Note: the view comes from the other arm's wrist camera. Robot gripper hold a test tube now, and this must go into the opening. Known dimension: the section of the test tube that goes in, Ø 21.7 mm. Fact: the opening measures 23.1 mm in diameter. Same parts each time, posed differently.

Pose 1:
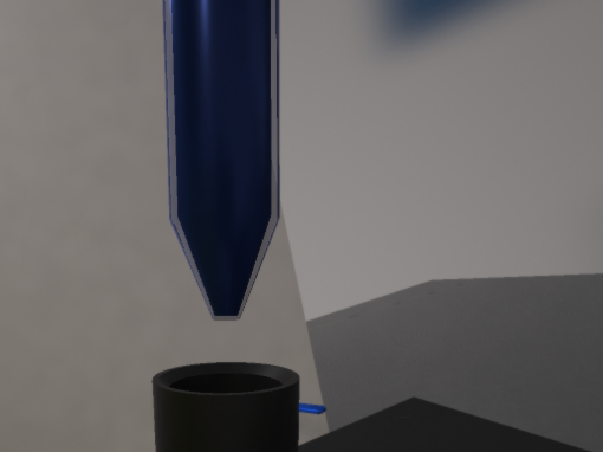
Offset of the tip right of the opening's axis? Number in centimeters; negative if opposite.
0.03

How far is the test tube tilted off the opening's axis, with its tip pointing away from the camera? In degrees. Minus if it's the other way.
-3

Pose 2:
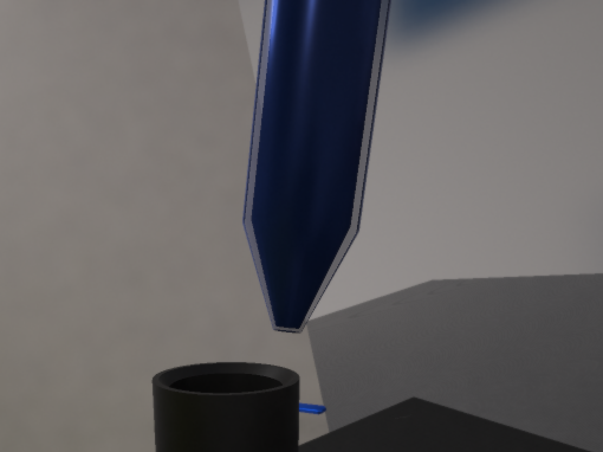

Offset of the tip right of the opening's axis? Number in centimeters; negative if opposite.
1.21

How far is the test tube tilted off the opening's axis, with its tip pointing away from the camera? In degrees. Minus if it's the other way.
-2

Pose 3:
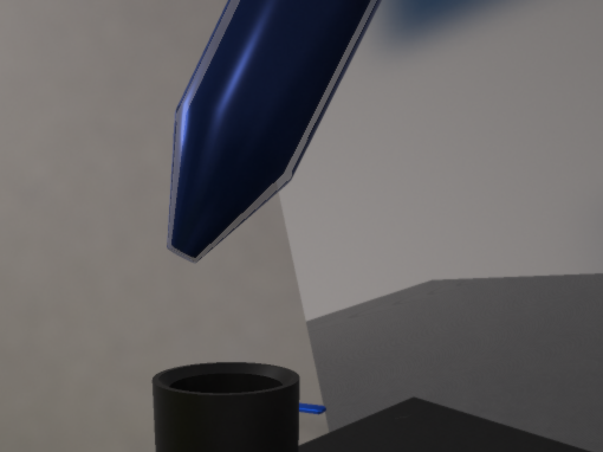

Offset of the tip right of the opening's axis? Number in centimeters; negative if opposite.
-0.77

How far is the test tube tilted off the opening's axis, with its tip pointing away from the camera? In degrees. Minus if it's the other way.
-4

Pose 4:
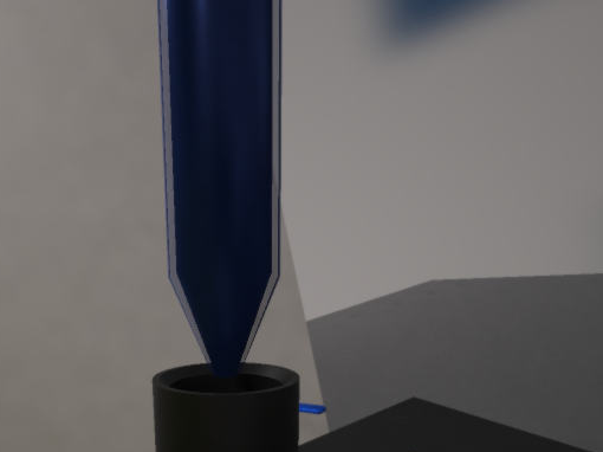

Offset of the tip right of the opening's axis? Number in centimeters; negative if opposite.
0.00

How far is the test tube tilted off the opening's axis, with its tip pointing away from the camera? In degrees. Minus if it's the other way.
0
